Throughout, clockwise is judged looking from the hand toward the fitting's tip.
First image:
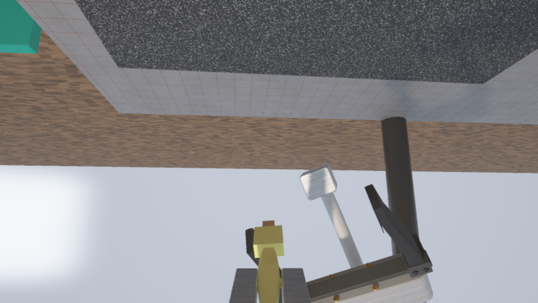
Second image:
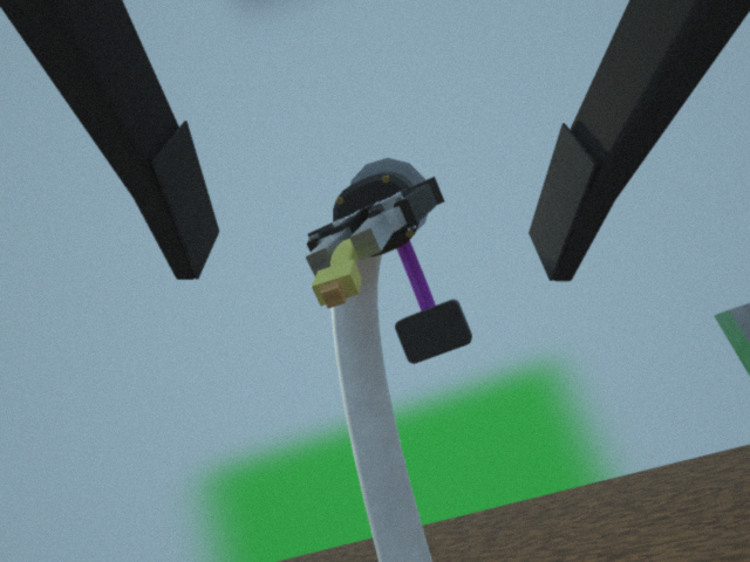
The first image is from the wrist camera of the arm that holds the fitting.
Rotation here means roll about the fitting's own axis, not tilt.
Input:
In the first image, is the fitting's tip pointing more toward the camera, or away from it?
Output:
away
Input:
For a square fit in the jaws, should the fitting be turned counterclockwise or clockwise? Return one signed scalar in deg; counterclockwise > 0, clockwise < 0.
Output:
-4.8
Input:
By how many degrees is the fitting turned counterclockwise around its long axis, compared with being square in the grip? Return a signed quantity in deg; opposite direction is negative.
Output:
4.8
